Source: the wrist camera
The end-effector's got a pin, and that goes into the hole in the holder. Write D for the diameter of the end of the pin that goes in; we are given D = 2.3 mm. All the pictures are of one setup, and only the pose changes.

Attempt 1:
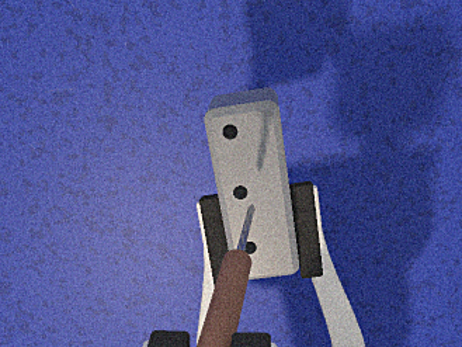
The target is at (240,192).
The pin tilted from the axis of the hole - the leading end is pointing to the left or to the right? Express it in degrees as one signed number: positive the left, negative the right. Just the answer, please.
-5

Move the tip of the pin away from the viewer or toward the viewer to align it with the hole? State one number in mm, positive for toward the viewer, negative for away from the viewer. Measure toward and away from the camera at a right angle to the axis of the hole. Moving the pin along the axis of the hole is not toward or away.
0
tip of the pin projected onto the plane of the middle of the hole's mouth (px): (253,192)

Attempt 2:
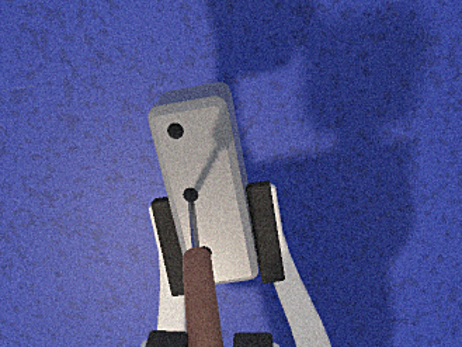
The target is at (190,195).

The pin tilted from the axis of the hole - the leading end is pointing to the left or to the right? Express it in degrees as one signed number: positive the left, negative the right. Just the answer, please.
10

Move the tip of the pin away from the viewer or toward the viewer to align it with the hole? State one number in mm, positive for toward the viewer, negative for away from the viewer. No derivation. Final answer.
2
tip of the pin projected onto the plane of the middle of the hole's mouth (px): (191,199)

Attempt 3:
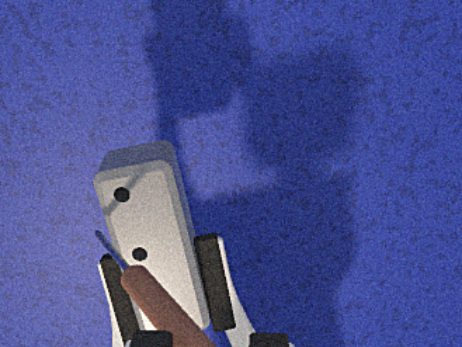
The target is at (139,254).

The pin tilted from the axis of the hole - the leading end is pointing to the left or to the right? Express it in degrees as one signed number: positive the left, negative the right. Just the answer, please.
23

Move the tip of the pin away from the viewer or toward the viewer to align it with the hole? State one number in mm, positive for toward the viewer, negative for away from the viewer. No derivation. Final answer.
-5
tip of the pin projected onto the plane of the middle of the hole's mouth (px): (95,228)

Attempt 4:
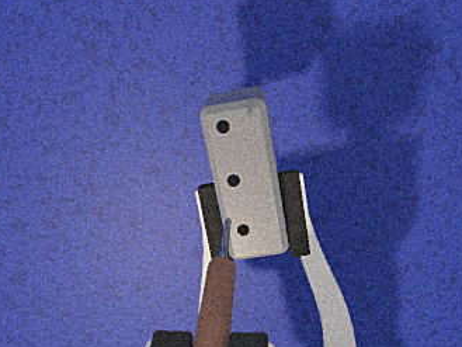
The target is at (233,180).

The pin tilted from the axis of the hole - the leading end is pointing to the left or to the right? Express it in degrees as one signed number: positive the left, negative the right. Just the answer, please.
0

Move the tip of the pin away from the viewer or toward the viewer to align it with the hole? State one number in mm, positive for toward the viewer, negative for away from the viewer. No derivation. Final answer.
0
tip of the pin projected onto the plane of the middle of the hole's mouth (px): (233,180)

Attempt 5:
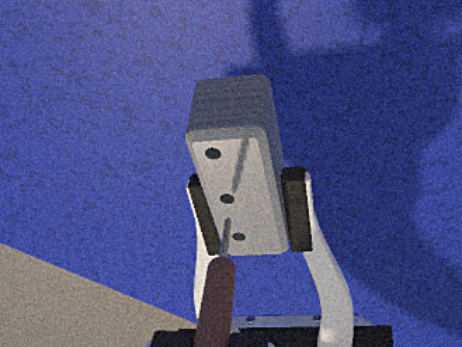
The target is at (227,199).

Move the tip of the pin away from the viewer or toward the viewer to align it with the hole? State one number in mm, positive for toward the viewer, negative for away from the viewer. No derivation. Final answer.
1
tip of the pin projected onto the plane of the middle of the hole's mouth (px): (230,202)

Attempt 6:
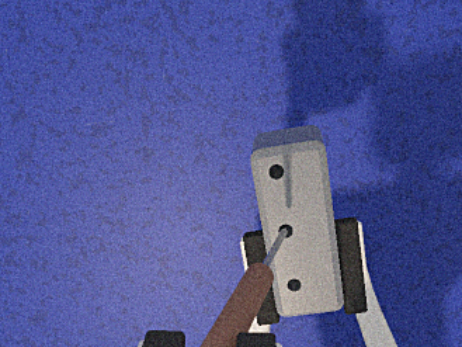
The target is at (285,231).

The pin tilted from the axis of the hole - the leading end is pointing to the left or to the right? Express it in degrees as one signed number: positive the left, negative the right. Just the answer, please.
-12

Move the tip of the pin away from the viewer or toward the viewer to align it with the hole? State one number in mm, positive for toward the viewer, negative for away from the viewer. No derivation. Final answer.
-4
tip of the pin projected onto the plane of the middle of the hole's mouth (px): (285,221)

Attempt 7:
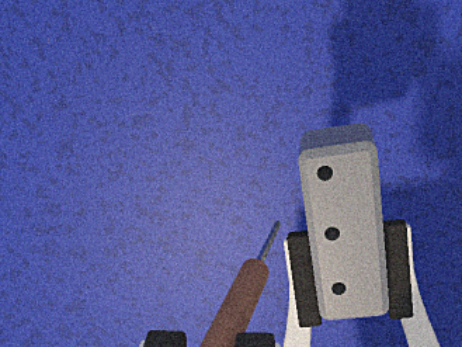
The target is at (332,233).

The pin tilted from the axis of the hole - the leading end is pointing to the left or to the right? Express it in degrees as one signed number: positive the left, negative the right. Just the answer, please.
-7

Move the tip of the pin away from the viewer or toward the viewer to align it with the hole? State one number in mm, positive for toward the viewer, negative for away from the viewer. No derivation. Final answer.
-5
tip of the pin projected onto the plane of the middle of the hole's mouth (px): (279,218)

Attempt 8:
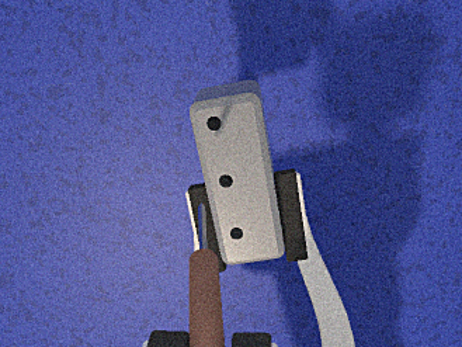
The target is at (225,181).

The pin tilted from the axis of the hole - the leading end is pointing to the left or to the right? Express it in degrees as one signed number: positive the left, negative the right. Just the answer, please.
7
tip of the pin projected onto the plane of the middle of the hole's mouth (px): (207,179)
